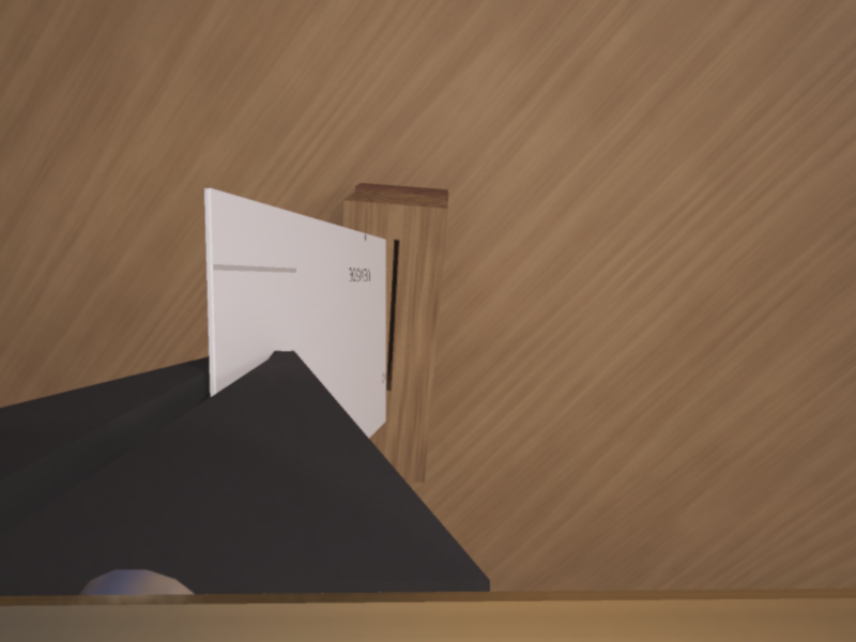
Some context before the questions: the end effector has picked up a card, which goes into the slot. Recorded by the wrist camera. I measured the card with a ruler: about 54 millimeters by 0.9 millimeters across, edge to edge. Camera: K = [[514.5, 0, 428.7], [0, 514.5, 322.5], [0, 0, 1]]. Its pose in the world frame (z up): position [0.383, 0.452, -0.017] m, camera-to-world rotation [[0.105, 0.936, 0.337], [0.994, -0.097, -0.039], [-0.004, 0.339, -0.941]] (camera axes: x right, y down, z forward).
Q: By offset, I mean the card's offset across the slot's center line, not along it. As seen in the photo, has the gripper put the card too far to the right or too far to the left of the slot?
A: It has put it too far to the left.
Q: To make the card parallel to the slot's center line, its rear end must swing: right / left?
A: right
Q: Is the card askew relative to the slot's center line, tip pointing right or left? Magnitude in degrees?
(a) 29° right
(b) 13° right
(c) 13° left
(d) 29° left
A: b
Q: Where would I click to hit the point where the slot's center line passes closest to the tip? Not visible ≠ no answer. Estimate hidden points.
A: (386, 345)
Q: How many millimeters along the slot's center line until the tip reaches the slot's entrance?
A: 22.5 mm
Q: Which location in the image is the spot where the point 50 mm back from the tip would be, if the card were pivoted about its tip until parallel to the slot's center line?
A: (363, 418)
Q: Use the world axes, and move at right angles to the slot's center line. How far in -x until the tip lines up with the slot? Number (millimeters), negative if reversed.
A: -4.3
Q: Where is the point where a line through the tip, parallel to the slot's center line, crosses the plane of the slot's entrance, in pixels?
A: (390, 307)
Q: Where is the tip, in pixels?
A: (384, 331)
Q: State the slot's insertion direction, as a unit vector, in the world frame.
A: [0.00, 0.00, -1.00]
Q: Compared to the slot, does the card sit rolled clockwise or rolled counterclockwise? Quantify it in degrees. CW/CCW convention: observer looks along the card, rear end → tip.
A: counterclockwise, 5°
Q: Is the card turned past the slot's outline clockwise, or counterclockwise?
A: counterclockwise
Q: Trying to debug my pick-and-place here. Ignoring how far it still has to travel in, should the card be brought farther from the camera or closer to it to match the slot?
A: Farther
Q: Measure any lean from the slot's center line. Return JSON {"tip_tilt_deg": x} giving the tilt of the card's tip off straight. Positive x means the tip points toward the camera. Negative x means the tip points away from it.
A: {"tip_tilt_deg": -12}
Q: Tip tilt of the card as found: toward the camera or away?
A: As found, the tip is tilted 12° away from the camera.
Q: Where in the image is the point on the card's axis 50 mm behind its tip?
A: (318, 355)
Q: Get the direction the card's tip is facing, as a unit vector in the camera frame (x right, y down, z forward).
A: [0.18, -0.08, 0.98]
